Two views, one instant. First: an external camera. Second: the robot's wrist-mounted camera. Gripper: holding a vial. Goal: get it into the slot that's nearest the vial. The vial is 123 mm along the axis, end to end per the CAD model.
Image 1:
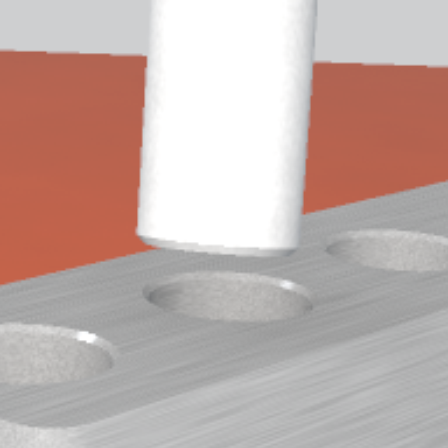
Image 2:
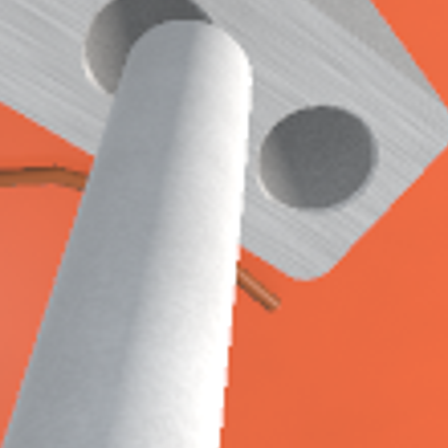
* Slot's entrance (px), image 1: (231, 295)
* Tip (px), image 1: (217, 249)
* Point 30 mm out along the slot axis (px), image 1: (241, 42)
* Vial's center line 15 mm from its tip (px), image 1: (226, 118)
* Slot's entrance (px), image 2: (149, 49)
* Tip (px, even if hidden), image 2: (188, 75)
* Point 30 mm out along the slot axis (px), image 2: (171, 138)
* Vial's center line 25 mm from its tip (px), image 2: (173, 151)
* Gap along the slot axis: 6.9 mm
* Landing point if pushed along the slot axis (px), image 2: (182, 57)
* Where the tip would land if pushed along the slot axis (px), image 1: (215, 306)

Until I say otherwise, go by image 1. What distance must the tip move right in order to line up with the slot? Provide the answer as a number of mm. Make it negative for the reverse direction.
1.8

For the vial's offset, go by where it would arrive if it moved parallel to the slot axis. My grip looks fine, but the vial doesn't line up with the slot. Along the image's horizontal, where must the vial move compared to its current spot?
To the right of it.

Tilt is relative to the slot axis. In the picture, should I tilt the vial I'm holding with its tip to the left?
No

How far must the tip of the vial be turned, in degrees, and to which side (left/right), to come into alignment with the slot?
1.5 degrees, right

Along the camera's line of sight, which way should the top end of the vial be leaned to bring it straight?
Toward the camera

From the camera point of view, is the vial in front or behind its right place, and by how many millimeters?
In front, 5.0 mm

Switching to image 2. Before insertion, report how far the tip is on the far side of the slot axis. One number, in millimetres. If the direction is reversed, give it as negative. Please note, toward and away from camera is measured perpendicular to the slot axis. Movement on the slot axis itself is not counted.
2.7
